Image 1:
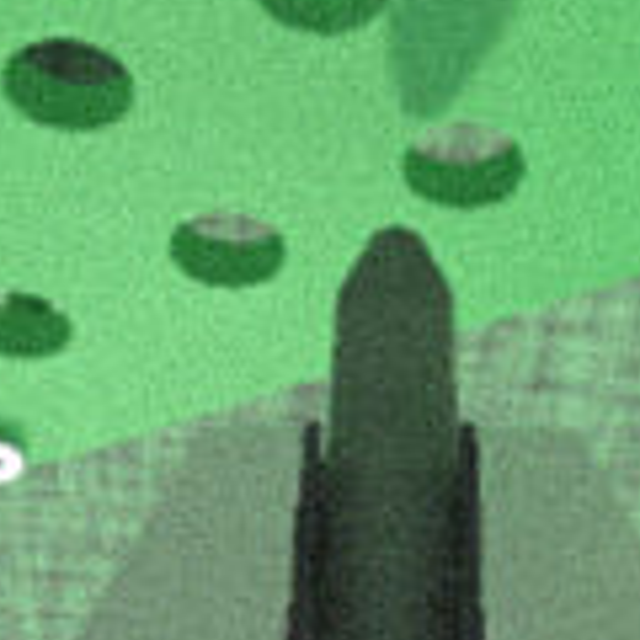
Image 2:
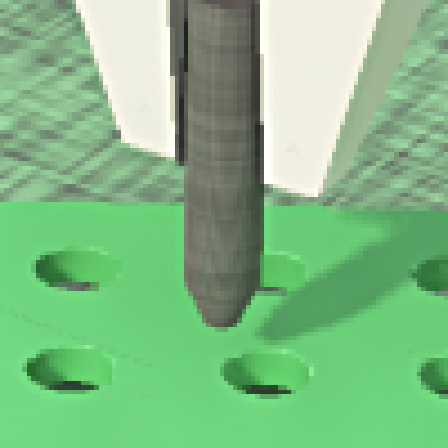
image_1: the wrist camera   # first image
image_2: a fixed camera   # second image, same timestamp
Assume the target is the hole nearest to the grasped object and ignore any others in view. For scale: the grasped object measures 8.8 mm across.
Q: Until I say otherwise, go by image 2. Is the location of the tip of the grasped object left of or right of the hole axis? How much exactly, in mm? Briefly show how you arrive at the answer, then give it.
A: Leading end at (221, 319), hole at (267, 371)
Gap along the axis ≈ 6.1 mm
Pushed straight in, it lands at (220, 365)
Its miss has a component of 47.5 px left
Scale that way ≈ 8.93 px/mm
Offset = 47.5 / 8.93 = 5.3 mm
Final answer: 5.3 mm left
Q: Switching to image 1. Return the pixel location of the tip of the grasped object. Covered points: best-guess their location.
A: (396, 242)
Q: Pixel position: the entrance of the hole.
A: (463, 167)
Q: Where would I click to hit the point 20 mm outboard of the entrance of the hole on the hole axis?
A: (469, 393)
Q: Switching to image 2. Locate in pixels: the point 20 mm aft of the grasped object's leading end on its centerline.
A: (225, 162)
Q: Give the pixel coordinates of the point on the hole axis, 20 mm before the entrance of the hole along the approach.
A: (272, 216)
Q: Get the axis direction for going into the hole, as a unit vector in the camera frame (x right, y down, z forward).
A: [-0.03, 0.86, 0.50]
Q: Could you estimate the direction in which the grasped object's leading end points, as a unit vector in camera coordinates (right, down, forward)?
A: [-0.03, 0.87, 0.50]
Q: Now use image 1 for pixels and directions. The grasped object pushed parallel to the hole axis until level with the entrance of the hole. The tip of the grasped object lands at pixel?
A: (397, 181)
